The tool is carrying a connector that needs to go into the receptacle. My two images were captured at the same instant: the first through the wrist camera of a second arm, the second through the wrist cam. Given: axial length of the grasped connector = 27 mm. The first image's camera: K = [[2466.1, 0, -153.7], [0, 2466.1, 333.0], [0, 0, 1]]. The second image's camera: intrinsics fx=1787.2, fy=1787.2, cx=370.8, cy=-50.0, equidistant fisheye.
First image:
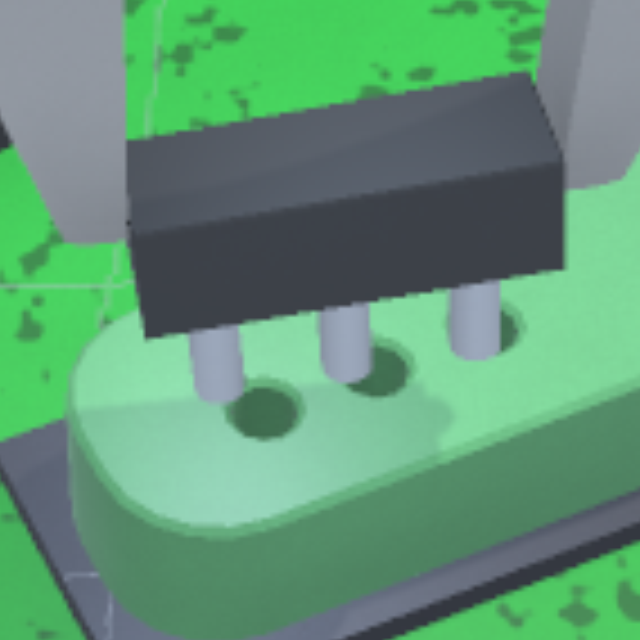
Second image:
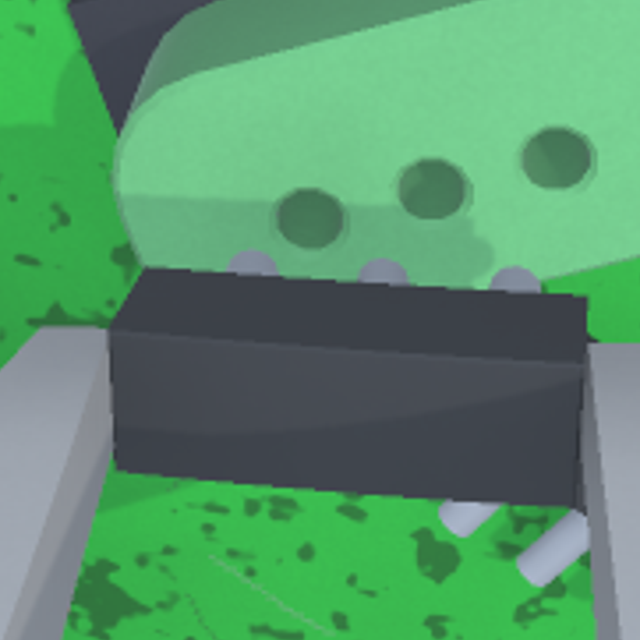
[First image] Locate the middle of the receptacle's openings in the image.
x=375, y=366
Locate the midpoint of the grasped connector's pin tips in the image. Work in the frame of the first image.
x=347, y=365
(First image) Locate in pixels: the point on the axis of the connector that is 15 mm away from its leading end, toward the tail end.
x=338, y=248
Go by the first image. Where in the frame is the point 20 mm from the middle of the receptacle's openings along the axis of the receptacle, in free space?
x=388, y=229
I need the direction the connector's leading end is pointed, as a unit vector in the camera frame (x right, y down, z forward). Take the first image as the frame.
[0.19, 0.71, 0.68]
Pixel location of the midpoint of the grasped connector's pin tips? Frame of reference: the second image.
x=383, y=281
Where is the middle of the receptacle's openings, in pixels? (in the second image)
x=431, y=194
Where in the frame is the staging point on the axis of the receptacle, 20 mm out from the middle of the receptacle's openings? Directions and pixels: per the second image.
x=426, y=308
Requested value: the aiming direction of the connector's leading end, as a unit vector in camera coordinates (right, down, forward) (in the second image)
[0.13, -0.25, 0.96]
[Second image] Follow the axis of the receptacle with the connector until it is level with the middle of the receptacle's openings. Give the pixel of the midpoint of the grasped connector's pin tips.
x=386, y=241
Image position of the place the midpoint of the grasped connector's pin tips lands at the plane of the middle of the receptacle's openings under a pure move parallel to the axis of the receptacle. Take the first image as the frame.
x=343, y=413
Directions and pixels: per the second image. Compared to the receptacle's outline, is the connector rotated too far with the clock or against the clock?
with
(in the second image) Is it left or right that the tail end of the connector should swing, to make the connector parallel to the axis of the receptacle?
Right
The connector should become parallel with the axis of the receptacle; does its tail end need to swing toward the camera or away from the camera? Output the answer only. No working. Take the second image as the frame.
Away
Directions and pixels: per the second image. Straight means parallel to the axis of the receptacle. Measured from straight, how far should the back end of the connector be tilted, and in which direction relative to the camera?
6°, away from the camera
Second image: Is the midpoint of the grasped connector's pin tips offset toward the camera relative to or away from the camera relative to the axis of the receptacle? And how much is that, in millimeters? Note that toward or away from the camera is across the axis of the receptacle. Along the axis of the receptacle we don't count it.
5.4 mm away
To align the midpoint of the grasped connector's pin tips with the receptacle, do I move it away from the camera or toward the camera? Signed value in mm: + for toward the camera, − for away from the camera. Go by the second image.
5.4
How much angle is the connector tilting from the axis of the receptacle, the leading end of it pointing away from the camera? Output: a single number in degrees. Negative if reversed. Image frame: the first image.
-5
